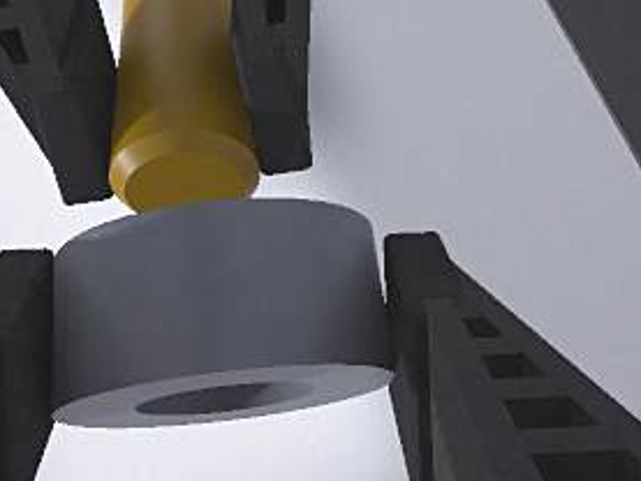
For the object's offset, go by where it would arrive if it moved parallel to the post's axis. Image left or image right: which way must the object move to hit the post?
Image left
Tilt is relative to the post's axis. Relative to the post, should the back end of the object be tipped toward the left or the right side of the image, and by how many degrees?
Toward the left side, 3.8 degrees
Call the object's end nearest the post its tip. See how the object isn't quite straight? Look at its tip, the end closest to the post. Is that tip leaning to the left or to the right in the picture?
Left
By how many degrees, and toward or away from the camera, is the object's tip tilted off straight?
18.5 degrees, toward the camera.
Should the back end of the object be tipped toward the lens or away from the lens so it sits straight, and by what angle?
Toward the lens, 18.5°
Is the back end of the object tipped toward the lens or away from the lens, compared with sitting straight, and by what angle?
Away from the lens, 18.5°
